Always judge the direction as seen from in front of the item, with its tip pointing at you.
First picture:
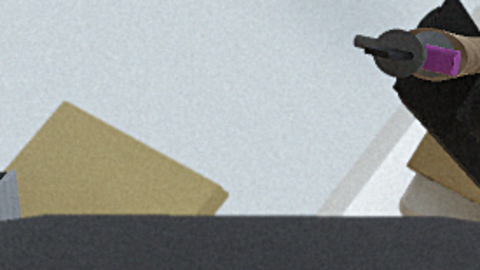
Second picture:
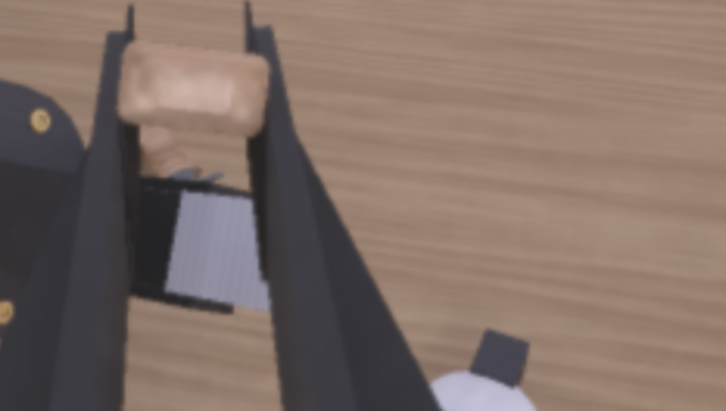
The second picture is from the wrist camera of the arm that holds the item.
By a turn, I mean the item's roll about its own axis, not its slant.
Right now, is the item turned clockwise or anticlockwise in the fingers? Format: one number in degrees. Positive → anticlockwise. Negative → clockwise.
9
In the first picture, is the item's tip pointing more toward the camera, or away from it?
toward
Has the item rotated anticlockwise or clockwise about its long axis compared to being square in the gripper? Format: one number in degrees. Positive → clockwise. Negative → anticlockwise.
-9
